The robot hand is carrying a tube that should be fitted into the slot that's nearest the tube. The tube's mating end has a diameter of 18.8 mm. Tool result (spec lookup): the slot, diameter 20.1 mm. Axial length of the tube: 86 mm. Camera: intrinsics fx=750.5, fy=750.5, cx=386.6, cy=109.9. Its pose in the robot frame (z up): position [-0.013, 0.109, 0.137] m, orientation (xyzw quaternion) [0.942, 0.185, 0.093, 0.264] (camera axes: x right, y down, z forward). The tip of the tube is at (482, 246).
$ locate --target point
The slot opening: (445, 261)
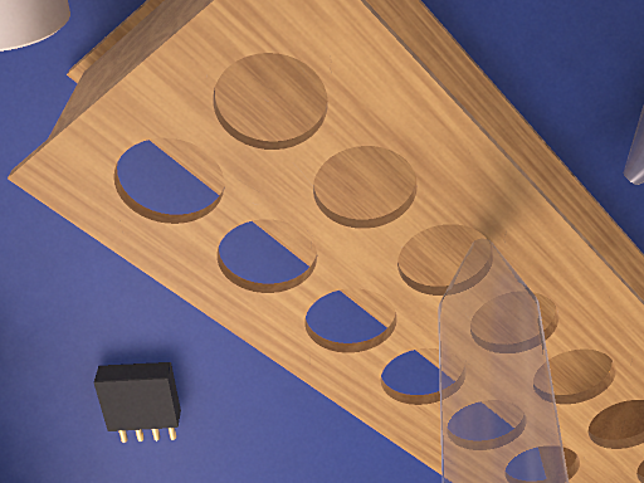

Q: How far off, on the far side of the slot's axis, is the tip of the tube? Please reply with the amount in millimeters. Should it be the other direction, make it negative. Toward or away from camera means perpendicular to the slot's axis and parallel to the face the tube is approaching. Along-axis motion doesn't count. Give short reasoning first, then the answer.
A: Leading end at (482, 246), slot at (445, 261)
Gap along the axis ≈ 1.5 mm
Pushed straight in, it lands at (481, 241)
Its miss has a component of 11.0 px toward the camera
Scale that way ≈ 3.55 px/mm
Offset = 11.0 / 3.55 = 3.1 mm
Answer: -3.1

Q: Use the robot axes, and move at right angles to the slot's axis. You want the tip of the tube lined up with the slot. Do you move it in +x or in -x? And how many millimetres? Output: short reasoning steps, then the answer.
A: Move right ≈ -8.0 mm, along [0.80, 0.59, 0.00]
Move away from the camera ≈ 3.1 mm, along [0.59, -0.80, 0.00]
x: -8.0 × 0.8 + 3.1 × 0.59 = -4.6 mm
Answer: -x, 4.6 mm

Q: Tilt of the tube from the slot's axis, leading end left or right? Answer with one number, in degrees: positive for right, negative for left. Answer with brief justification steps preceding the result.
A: Leading end at (482, 246)
30 mm back along its center line: (494, 372)
If it were straight, that would be at (514, 367)
The difference has a component of 21.0 px left
At about 5.88 px/mm, that's 21.0 / 5.88 = 3.6 mm
Its tail end leans asin(3.6 / 30) = 7° that way, so its leading end points right
Answer: 7

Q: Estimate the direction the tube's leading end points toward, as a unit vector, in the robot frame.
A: [0.09, 0.08, -0.99]

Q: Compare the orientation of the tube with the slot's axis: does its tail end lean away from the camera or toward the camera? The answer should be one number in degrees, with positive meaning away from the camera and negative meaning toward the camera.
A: 1

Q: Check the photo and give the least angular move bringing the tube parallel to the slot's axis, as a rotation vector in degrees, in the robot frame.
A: [-5, 5, 0]

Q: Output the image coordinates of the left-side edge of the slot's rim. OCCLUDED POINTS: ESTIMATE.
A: (398, 271)

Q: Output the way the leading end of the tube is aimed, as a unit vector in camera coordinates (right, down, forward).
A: [0.04, -0.56, 0.82]

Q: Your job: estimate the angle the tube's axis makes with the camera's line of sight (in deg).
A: 45°

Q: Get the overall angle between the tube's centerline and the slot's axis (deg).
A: 7°
